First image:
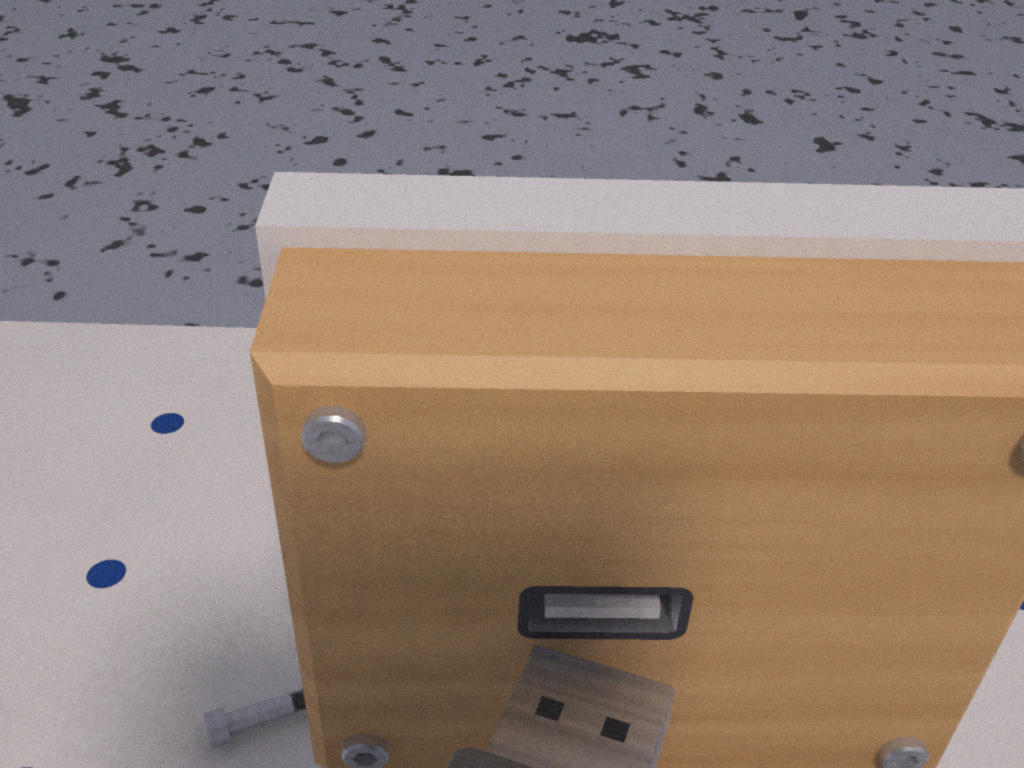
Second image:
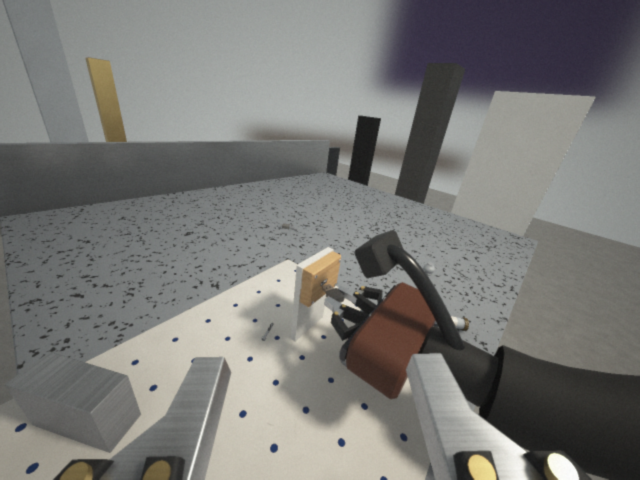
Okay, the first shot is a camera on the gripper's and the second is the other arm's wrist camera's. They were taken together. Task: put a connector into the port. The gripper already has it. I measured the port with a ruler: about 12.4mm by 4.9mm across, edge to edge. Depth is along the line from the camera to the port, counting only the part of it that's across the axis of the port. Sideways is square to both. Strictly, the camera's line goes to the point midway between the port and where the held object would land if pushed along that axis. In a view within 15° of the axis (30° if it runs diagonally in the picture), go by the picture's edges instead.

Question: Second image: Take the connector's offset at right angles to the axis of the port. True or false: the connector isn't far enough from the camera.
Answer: False
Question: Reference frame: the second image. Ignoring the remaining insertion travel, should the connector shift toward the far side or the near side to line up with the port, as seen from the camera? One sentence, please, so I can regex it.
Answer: It should shift toward the near side.
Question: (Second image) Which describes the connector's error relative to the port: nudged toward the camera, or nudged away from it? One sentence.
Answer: It's nudged away from the camera.
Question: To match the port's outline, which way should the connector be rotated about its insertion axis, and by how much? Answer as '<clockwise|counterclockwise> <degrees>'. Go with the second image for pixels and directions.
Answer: clockwise 2
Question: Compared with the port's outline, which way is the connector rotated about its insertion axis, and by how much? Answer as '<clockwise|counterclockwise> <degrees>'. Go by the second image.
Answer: counterclockwise 2
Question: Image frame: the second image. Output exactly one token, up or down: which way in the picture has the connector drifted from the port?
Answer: down
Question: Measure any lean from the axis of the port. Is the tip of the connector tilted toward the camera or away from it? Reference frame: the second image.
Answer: away
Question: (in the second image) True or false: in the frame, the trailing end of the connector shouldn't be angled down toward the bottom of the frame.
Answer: True
